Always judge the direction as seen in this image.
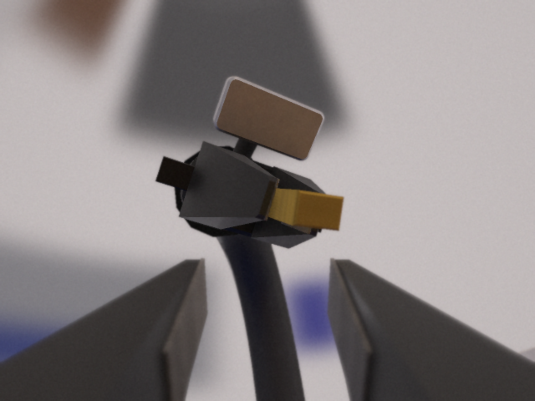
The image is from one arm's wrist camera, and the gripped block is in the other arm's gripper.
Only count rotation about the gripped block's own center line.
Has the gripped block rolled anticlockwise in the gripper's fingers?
yes
